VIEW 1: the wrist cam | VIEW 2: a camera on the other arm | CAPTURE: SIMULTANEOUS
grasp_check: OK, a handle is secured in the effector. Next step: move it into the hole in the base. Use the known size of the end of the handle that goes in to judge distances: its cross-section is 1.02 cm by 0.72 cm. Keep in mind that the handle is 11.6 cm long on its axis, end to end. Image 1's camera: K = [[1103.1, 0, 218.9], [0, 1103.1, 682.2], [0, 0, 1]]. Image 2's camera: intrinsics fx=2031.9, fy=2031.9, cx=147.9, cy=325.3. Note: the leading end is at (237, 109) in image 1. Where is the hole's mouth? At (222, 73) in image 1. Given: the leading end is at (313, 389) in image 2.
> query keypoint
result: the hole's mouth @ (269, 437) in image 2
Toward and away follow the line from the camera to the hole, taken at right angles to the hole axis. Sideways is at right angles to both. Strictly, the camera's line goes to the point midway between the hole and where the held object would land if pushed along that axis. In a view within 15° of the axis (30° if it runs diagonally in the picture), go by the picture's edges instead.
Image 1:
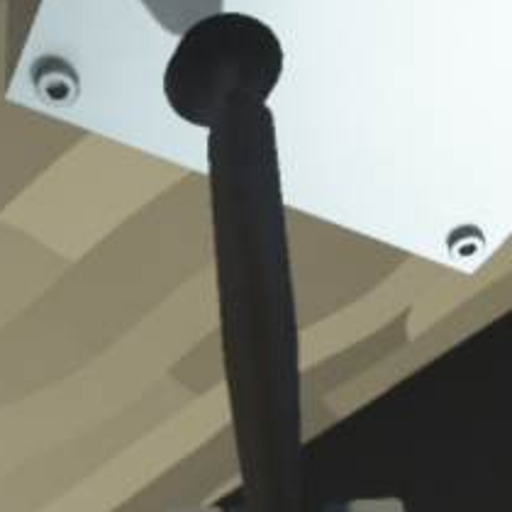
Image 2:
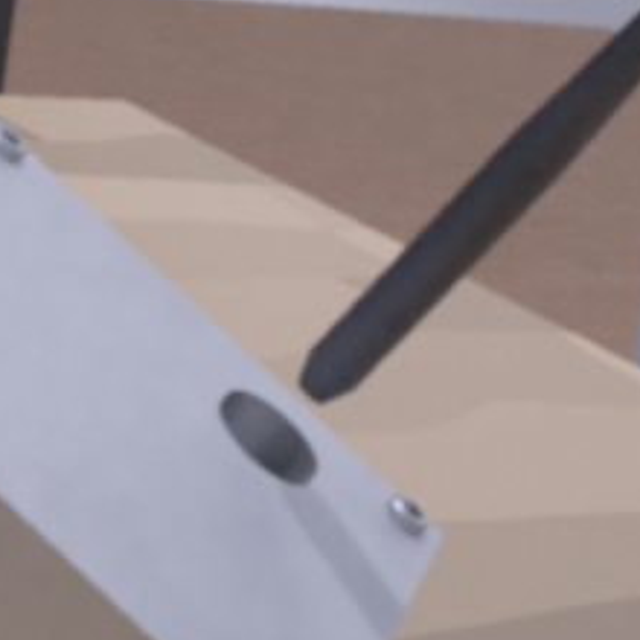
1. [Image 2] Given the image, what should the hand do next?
It's lined up and straight, so slide it straight in.
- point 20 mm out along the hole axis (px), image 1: (232, 185)
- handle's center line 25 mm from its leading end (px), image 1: (251, 257)
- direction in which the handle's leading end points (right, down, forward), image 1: [-0.06, -0.92, 0.39]
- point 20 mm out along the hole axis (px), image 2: (376, 323)
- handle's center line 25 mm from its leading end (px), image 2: (453, 242)
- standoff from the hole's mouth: 9 mm
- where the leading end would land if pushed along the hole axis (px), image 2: (263, 442)
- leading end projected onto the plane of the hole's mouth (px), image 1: (233, 58)
